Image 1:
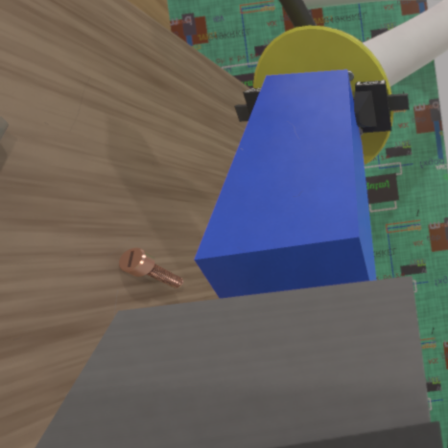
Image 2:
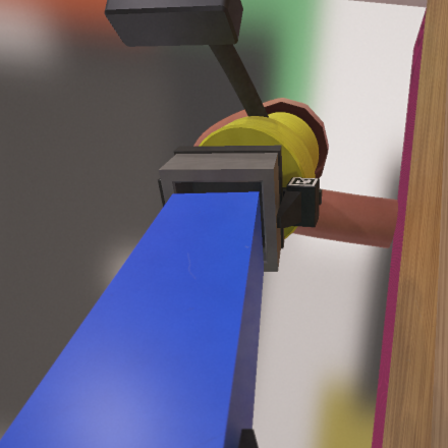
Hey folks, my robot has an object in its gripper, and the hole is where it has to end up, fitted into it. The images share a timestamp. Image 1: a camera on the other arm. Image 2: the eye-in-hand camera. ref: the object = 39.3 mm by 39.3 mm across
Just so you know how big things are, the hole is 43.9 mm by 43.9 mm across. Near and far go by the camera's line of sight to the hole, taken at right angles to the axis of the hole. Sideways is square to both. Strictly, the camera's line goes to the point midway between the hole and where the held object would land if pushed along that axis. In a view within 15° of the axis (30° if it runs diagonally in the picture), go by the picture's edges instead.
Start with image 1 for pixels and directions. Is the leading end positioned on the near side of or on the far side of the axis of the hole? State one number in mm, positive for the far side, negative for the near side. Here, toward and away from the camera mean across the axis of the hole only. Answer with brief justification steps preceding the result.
Image 1: leading end at [302, 301], hole at [310, 371]
Image 2: leading end at [220, 233], hole at [222, 224]
Let g be the gap along the axis, d the offset away from image 1's camera, and s the offset to the right in image 1
s ≈ -4.5 mm
In image 1 it looks 19.2 mm out along the axis: 0.83 g - 0.56 d - 0.01 s = 19.2
In image 2 it looks 4.3 mm out along the axis: 0.41 g + 0.59 d + 0.69 s = 4.3
Solving: g = 21.5 mm, d = -2.4 mm
Answer: -2.4

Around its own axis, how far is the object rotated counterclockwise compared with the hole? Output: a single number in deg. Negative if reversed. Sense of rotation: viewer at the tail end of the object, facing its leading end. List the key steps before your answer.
Across its leading end, its midline runs from [229, 313] to [372, 290]
Matched to the hole, that would run from [229, 313] to [372, 290]
So it's rolled about 0°
Answer: 0
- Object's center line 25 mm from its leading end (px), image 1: [306, 247]
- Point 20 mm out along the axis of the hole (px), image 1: [317, 313]
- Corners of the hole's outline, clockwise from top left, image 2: [174, 183], [261, 182], [265, 261], [188, 261]
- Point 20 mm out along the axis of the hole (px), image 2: [215, 239]
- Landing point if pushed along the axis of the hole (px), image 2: [228, 217]
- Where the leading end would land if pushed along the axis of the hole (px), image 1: [292, 364]

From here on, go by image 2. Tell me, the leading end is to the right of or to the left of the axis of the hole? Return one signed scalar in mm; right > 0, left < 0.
1.1

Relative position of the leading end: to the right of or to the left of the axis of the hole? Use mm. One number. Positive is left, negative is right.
-1.1
